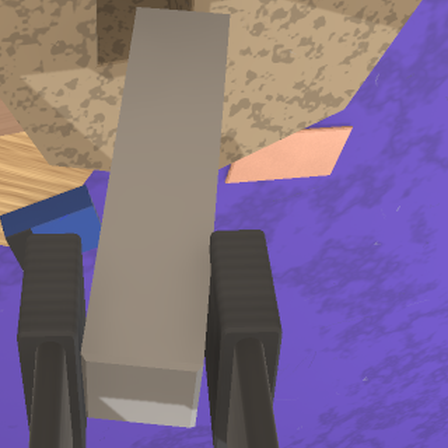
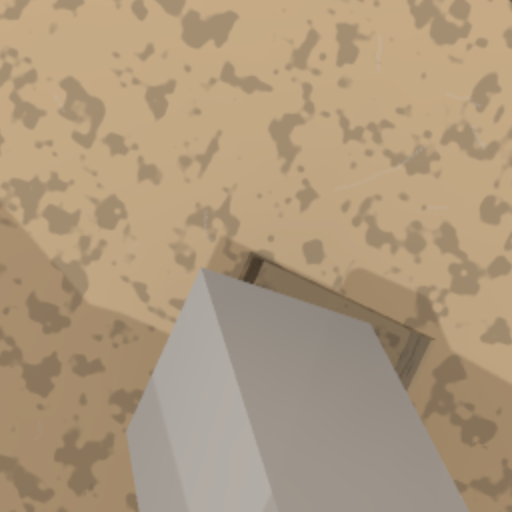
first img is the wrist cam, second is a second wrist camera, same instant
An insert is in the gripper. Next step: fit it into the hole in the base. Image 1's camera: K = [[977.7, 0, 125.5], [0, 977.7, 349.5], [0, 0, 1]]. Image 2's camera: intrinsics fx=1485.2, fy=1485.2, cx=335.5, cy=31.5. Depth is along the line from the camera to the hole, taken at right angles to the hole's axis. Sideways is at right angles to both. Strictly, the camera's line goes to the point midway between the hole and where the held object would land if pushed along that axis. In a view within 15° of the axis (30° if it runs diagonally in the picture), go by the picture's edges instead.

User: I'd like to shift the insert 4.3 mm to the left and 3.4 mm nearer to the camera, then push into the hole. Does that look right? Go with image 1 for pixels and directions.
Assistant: No. Tilt the insert's rear end 19° to the right and 10° further from the camera, pivoting on its tip. Then make that move, and push it straight in.
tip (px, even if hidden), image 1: [181, 46]
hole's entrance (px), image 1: [144, 18]
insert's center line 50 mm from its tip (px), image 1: [158, 238]
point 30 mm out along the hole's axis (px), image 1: [189, 123]
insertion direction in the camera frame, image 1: [-0.26, -0.81, 0.52]
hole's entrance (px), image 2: [301, 384]
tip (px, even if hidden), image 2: [247, 372]
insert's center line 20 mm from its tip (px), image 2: [286, 489]
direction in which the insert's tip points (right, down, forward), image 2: [-0.22, -0.27, 0.94]
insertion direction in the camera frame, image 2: [0.11, -0.10, 0.99]
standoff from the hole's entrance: 7.7 mm
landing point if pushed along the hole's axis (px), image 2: [260, 348]
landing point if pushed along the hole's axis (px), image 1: [169, 21]
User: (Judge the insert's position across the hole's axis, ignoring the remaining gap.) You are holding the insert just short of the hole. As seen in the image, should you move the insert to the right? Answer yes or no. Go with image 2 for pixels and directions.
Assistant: Yes
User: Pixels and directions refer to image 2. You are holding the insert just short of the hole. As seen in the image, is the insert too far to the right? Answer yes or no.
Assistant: No
